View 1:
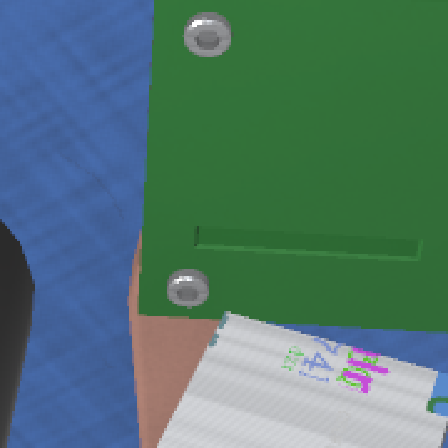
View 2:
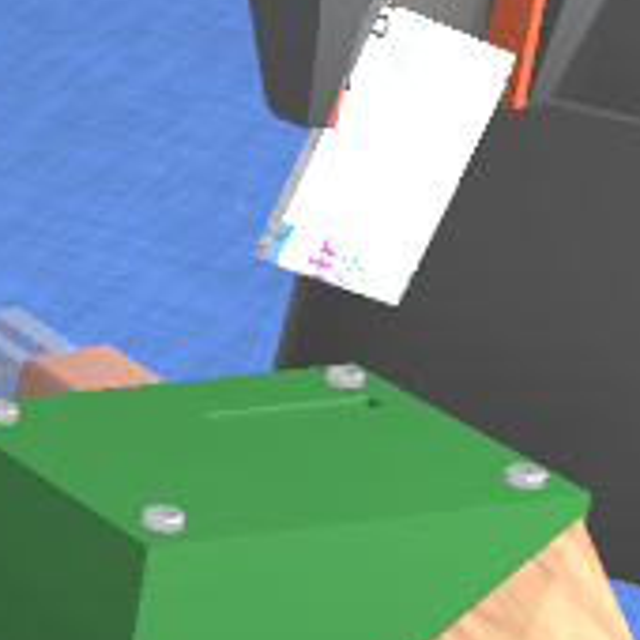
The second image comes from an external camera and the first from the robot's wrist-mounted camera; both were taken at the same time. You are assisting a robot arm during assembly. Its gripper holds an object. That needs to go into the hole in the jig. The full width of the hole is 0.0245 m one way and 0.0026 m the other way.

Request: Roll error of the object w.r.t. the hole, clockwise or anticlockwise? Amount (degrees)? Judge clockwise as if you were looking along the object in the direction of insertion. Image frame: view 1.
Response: Anticlockwise, 4 degrees
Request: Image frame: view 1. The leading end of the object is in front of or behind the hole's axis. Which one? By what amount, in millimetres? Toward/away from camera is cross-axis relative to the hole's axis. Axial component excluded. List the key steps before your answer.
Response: View 1: leading end at (339,349), hole at (308,244)
View 2: leading end at (325,281), hole at (293,409)
Let g be the gap along the axis, d the offset away from view 1's camera, and s the offset to the right in view 1
s ≈ 2.8 mm
In view 1 it looks 10.1 mm out along the axis: 0.72 g + 0.7 d - 0.01 s = 10.1
In view 2 it looks 1.0 mm across the axis (right is positive): -0.72 d - 0.69 s = 1.0
Solving: g = 18.0 mm, d = -4.1 mm
Final answer: In front, 4.1 mm
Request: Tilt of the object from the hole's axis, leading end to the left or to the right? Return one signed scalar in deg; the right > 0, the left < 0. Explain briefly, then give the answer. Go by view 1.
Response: Leading end at (339,349)
10 mm back along its center line: (308,429)
If it were straight, that would be at (344,437)
The difference has a component of 35.9 px to the left
At about 10.84 px/mm, that's 35.9 / 10.84 = 3.3 mm
Its back end leans asin(3.3 / 10) = 19° that way, so its leading end points to the right
Final answer: 19
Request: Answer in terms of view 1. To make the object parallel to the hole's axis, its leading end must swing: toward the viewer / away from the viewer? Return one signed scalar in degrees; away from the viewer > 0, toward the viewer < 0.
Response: -3
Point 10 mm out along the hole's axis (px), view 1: (310,315)
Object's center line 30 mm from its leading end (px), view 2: (439,43)
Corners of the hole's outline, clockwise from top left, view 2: (205,414), (368,397), (381,404), (217,421)
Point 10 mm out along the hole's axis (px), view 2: (307,332)
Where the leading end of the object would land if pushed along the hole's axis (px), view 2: (299,423)
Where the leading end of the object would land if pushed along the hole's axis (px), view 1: (333,216)
